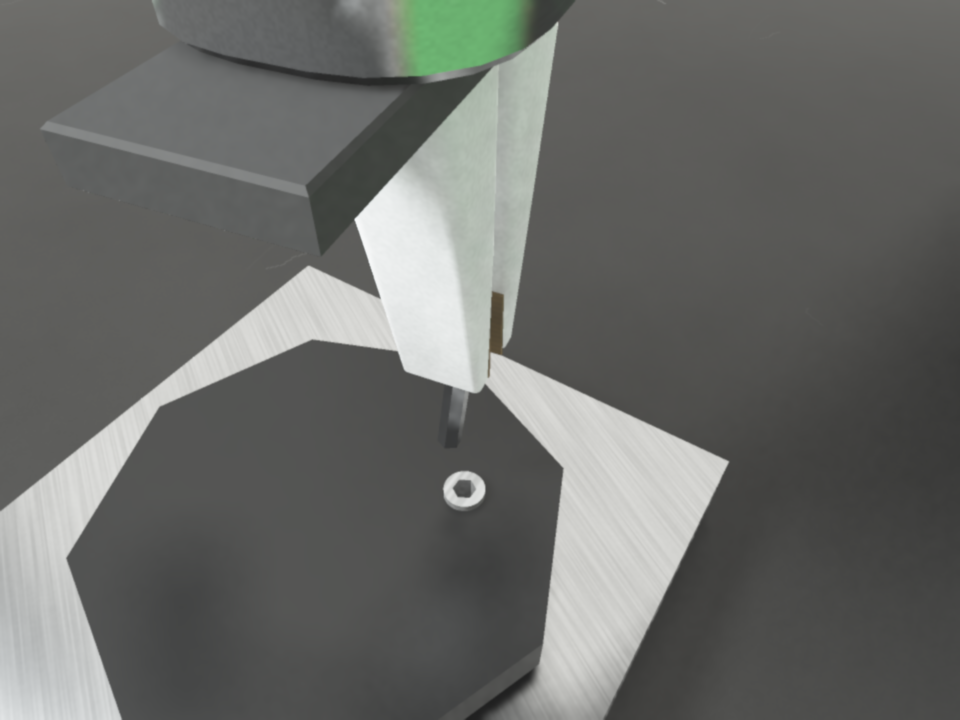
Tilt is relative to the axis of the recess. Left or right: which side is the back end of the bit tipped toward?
Right

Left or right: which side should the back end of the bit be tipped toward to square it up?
Left

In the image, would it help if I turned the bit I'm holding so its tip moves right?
Yes

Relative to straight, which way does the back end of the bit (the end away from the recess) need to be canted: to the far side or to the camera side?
Camera side

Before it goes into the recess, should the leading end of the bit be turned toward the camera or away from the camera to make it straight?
away

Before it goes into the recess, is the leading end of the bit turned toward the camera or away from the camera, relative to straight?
toward

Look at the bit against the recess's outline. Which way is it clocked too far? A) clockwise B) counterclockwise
B

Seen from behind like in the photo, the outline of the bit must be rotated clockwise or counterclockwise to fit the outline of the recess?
clockwise

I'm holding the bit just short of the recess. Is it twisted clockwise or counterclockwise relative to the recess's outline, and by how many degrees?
Counterclockwise, 9.7 degrees.

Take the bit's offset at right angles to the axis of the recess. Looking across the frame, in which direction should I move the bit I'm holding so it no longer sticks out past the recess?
To the right.

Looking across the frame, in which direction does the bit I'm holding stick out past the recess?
To the left.

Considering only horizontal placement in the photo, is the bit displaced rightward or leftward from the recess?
It's displaced leftward.

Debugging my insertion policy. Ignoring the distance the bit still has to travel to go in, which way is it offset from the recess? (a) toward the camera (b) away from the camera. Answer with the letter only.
b
